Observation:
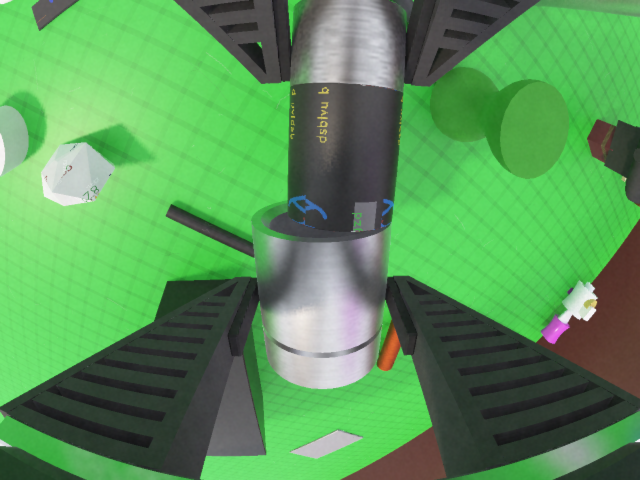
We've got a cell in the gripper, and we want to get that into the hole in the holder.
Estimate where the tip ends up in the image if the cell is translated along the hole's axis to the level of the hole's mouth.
(339, 220)

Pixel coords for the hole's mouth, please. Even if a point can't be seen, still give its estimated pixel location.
(321, 215)

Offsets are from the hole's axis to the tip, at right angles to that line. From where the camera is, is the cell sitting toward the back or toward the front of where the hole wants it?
front

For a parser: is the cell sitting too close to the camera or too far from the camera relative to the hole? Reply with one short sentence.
It is too close to the camera.

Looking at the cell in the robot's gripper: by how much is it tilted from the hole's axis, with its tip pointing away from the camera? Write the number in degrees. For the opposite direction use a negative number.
-0.8

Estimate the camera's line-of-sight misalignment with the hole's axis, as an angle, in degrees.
71.8°

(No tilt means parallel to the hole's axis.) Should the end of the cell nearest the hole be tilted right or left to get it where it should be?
right

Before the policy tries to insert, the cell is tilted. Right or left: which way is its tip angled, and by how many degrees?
Left, 2.8 degrees

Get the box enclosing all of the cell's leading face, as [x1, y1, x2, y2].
[287, 201, 391, 233]

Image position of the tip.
(339, 214)

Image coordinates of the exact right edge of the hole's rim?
(374, 215)

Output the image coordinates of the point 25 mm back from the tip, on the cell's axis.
(345, 112)
